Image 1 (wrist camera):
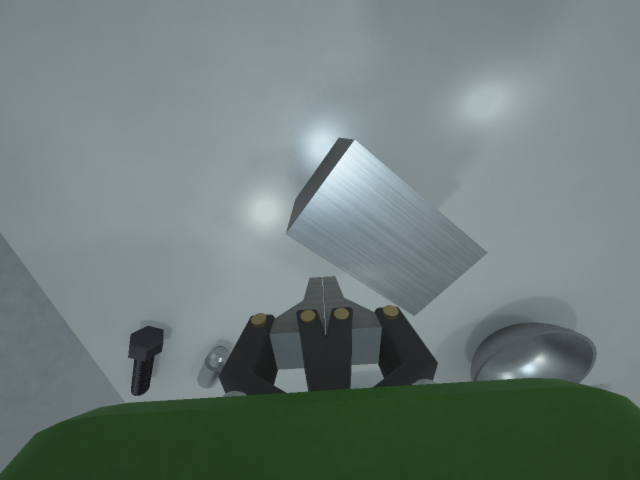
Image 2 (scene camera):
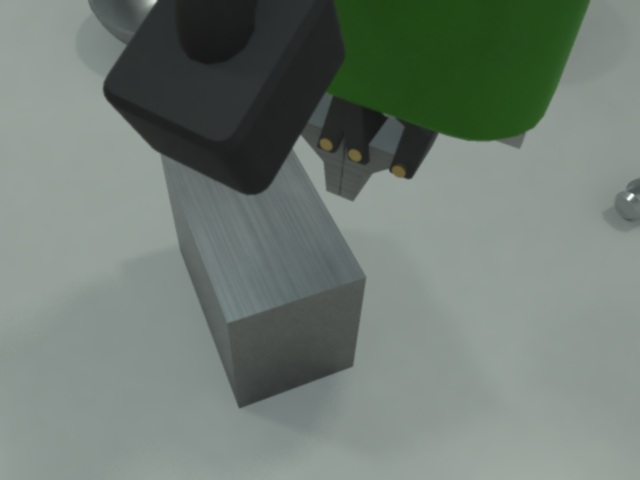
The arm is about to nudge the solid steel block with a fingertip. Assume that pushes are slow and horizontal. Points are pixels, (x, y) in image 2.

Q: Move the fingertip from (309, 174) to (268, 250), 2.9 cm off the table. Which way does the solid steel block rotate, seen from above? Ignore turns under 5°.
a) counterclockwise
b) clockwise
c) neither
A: a
